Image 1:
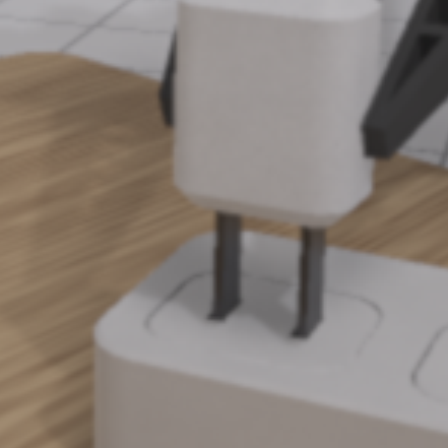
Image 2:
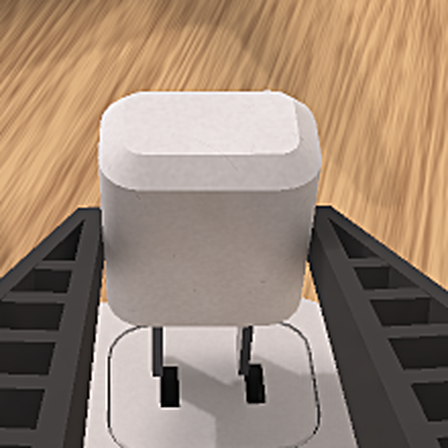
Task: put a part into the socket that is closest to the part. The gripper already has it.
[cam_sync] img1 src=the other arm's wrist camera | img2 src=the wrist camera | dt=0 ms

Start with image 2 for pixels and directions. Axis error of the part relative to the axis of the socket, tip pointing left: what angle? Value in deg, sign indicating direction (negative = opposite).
1
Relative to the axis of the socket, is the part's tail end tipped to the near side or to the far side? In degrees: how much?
3° to the near side
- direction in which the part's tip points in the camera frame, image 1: [-0.04, 0.97, 0.24]
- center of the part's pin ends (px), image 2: (199, 360)
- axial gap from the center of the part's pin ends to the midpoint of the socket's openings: 2 mm
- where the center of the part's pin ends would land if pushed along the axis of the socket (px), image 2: (199, 366)
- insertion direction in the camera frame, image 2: [0.02, 0.84, 0.54]
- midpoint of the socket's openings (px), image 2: (212, 385)
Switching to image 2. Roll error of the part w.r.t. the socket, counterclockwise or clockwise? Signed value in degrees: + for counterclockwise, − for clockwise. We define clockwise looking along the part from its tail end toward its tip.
-1
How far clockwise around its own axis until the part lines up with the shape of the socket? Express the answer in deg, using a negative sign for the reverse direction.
-1
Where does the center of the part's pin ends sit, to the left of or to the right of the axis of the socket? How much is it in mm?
2 mm left
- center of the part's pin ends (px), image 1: (267, 320)
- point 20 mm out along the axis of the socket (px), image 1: (269, 188)
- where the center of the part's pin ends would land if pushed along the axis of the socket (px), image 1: (266, 331)
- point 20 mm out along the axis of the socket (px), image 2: (214, 299)
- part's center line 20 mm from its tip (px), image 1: (272, 185)
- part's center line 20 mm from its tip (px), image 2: (203, 278)
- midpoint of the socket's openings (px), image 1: (265, 318)
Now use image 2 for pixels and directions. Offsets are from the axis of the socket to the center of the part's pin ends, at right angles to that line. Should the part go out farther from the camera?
No
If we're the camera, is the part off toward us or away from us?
away from us
